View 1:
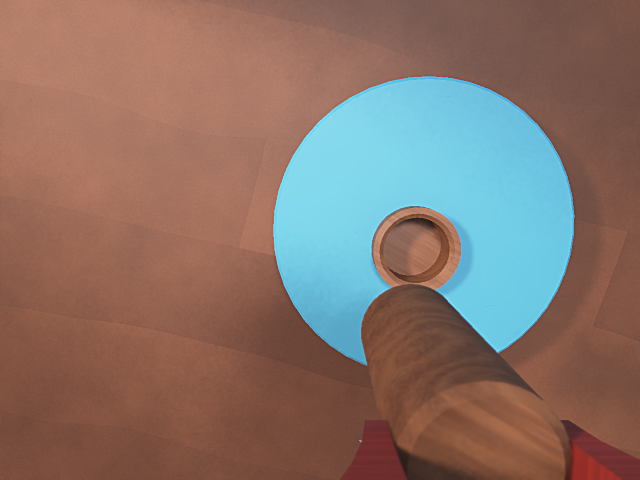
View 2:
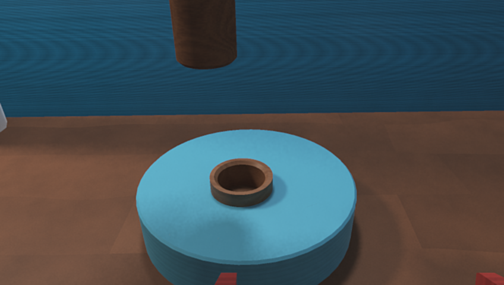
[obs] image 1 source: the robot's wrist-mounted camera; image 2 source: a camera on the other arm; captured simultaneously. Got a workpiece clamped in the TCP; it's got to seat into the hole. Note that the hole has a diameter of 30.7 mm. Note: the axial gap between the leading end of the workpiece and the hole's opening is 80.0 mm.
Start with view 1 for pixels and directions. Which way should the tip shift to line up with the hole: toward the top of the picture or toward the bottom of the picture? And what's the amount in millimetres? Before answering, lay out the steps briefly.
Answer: Tip at (408, 329), hole at (417, 251)
Gap along the axis ≈ 80.0 mm
Pushed straight in, it lands at (379, 276)
Its miss has a component of 24.9 px toward the bottom of the picture
Scale that way ≈ 2.13 px/mm
Offset = 24.9 / 2.13 = 11.7 mm
So: 11.7 mm up
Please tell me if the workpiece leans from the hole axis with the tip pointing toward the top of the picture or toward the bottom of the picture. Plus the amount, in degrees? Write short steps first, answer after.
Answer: Tip at (408, 329)
50 mm back along its center line: (448, 403)
If it were straight, that would be at (448, 403)
The difference has a component of 0.0 px toward the bottom of the picture
At about 4.47 px/mm, that's 0.0 / 4.47 = 0.0 mm
Its tail end leans asin(0.0 / 50) = 0° that way
So: 0°
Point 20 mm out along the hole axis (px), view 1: (426, 258)
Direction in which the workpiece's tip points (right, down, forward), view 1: [0.00, -0.15, 0.99]
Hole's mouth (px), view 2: (241, 175)
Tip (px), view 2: (207, 60)
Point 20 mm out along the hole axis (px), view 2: (240, 148)
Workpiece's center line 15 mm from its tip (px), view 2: (204, 29)
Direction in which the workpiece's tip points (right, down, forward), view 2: [0.02, 0.86, 0.51]
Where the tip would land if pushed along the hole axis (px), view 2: (217, 190)
